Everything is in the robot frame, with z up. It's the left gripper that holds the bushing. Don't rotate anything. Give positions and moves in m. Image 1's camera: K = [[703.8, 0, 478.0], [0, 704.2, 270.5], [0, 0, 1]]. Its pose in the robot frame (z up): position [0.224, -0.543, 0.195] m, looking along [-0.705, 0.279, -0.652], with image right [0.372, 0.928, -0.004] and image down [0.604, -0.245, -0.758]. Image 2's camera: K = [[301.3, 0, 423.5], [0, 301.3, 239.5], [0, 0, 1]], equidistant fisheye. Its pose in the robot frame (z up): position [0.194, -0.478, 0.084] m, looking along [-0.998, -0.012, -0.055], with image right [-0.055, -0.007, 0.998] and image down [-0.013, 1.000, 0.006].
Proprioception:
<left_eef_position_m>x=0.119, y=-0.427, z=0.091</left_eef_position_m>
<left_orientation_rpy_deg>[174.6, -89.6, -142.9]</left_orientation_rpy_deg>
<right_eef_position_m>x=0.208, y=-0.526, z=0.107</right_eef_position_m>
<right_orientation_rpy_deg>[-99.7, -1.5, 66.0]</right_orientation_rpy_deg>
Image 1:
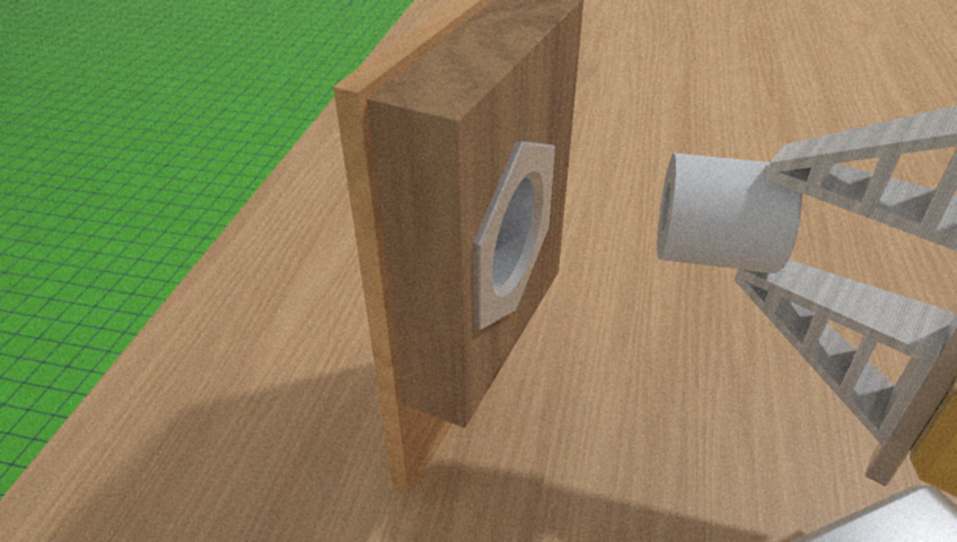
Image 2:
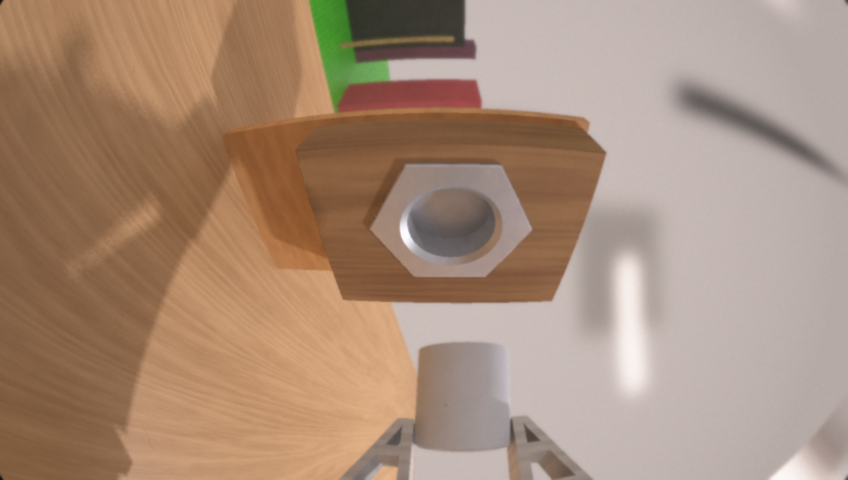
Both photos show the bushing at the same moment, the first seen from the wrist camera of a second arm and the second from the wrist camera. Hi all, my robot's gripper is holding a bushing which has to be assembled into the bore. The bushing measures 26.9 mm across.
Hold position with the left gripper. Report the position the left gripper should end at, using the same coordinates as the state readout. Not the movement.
x=0.119, y=-0.427, z=0.091
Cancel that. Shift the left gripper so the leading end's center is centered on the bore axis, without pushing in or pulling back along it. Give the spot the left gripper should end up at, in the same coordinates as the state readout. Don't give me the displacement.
x=0.134, y=-0.443, z=0.087
